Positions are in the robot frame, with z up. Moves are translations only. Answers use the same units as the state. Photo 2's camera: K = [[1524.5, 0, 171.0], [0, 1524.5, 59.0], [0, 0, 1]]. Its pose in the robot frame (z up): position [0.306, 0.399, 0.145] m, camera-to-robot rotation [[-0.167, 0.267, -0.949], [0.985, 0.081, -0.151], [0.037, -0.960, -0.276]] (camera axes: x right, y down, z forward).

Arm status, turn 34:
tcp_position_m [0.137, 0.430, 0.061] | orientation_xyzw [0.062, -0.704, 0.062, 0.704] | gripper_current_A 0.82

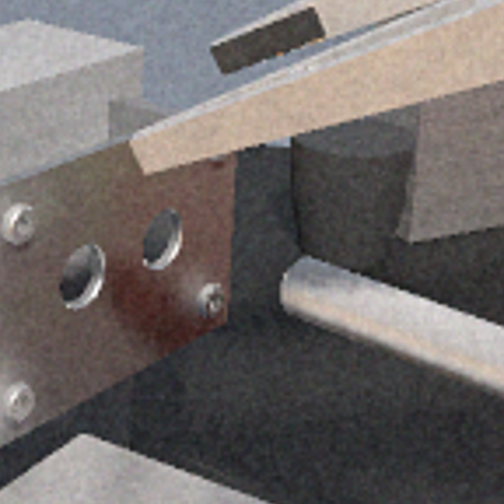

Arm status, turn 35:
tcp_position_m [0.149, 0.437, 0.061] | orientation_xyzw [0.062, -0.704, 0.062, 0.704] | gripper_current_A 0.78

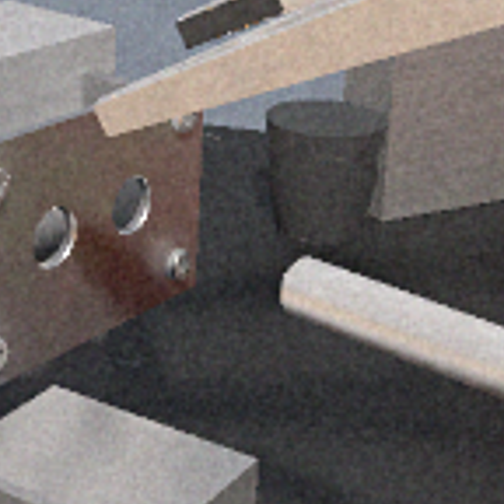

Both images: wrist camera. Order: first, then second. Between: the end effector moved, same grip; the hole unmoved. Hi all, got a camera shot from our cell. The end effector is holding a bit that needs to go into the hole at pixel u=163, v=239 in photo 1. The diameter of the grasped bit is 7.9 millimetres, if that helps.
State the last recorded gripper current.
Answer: 0.78 A

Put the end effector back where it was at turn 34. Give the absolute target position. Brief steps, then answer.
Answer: Now at [0.149, 0.437, 0.061]
Move by [-0.012, -0.007, 0.000]
x: 0.149 - 0.012 = 0.137
y: 0.437 - 0.007 = 0.430
z: 0.061 + 0.000 = 0.061
Answer: [0.137, 0.430, 0.061]
